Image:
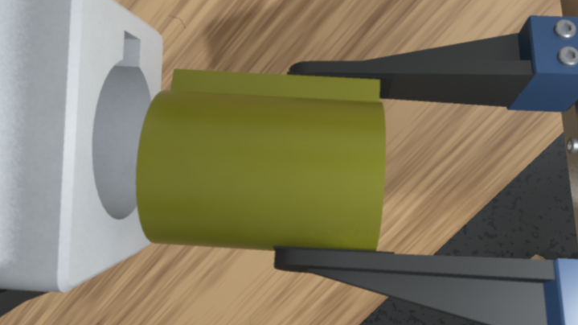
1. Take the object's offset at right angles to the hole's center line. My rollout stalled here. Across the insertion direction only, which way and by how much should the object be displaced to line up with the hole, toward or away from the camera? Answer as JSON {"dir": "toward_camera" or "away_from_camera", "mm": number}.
{"dir": "toward_camera", "mm": 3.0}
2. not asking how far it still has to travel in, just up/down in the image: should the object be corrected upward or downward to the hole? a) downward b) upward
b
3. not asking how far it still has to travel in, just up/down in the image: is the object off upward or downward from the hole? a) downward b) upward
a
